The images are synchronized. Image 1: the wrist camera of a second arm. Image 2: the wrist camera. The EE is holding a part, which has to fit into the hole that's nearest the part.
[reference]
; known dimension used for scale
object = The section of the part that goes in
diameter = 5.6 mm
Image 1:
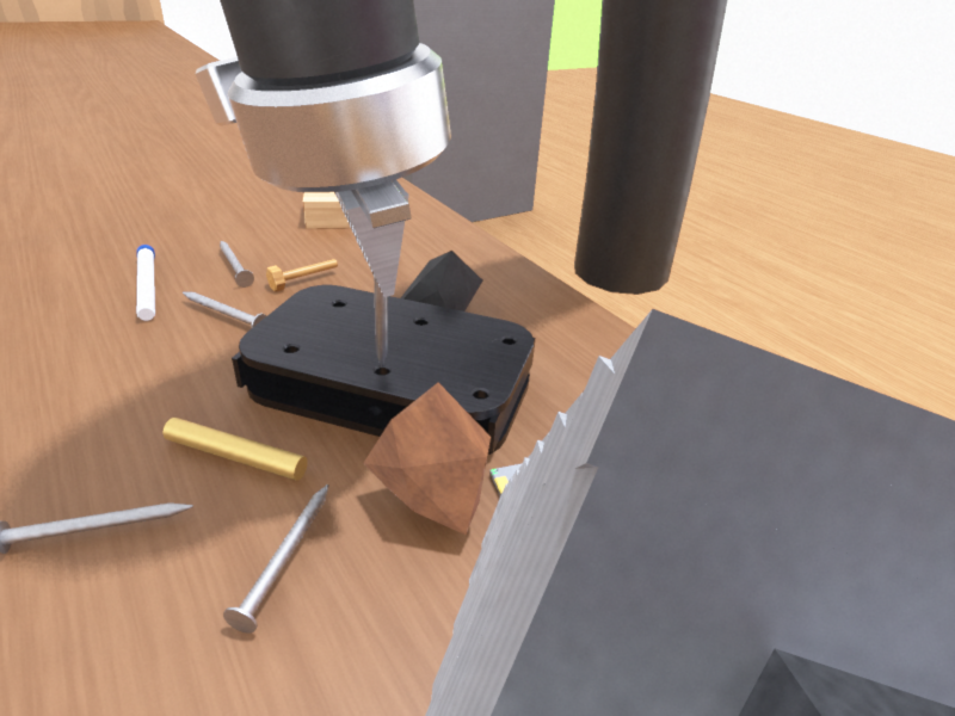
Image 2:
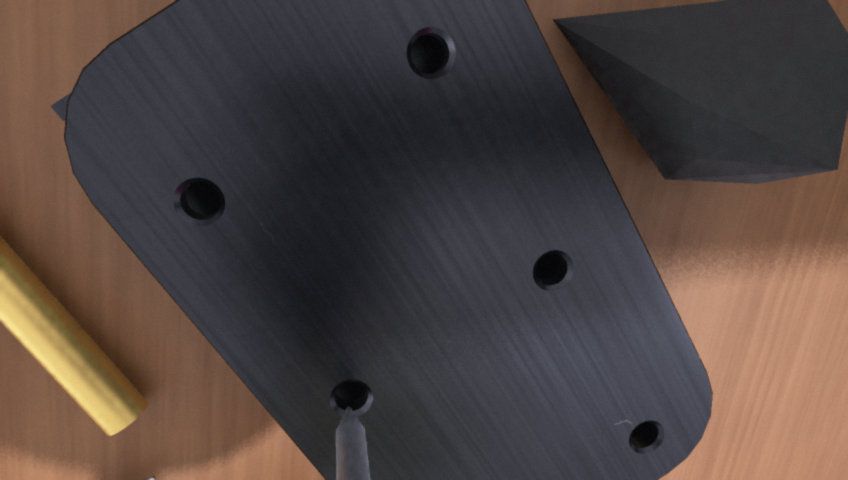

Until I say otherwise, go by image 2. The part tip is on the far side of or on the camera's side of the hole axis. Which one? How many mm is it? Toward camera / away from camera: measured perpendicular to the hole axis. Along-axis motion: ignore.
far side, 0.7 mm

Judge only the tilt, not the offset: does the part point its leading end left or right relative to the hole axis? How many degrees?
left, 0.3 deg

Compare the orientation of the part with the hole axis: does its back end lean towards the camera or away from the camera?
away

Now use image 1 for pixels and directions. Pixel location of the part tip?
(381, 366)

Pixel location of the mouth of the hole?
(382, 370)

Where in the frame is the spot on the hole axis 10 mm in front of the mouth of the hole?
(381, 352)

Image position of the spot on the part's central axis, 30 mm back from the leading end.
(380, 312)

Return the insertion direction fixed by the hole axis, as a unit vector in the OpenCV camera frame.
[-0.05, 0.83, 0.56]

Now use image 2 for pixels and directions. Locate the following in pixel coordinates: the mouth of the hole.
(351, 398)

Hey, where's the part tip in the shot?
(348, 408)

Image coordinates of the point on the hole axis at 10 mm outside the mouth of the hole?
(353, 426)

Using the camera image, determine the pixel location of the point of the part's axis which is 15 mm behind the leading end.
(351, 455)

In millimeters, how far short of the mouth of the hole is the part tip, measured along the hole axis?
2.5 mm

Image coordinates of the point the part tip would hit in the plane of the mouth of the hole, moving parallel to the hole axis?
(348, 401)

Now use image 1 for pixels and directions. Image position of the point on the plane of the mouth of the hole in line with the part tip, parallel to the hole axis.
(381, 371)
